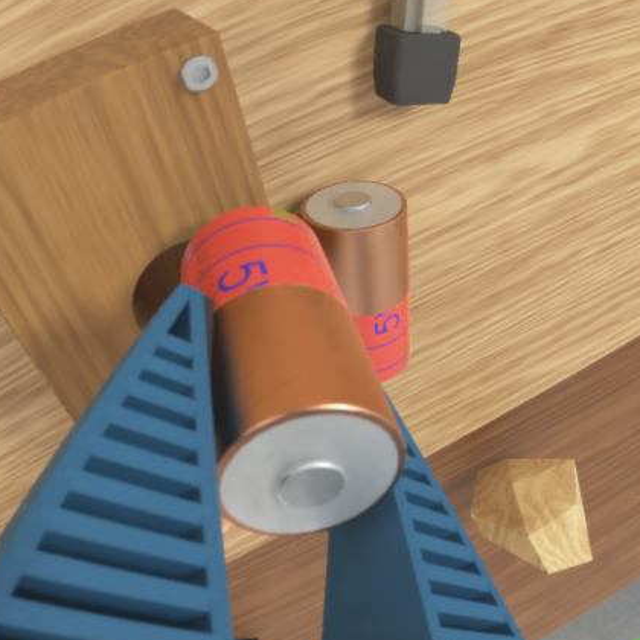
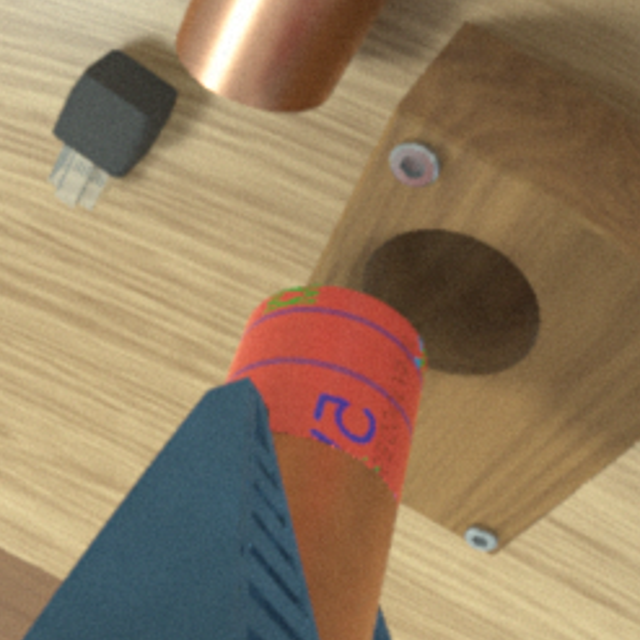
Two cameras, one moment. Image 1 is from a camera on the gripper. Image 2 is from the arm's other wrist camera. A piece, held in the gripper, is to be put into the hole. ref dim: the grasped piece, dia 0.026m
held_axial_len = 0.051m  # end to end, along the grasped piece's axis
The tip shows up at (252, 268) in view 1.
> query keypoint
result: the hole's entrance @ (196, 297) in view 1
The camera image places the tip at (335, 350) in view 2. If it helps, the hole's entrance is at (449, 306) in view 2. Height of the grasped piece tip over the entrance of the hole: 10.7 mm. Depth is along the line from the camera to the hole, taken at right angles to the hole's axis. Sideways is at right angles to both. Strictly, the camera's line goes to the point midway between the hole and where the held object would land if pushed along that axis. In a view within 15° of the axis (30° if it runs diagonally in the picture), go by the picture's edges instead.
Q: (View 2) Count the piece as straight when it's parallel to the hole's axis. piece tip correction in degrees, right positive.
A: 10

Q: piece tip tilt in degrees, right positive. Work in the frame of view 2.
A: -10

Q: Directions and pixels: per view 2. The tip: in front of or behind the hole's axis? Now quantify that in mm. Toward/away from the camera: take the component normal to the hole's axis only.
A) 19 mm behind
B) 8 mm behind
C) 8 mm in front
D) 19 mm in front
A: B

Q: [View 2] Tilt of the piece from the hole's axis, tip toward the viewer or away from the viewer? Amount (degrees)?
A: 1° toward

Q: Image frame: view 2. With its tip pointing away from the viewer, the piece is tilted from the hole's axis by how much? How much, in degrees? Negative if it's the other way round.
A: -1
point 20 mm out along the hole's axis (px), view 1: (225, 354)
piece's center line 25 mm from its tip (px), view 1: (276, 355)
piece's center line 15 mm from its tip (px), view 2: (311, 434)
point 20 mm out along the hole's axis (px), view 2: (405, 401)
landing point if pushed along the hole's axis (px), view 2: (361, 305)
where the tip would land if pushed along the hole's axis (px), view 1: (234, 242)

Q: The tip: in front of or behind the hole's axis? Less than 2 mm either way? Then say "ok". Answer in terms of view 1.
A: in front

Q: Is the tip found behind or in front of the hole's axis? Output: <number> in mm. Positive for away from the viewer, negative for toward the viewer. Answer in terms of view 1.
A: -7
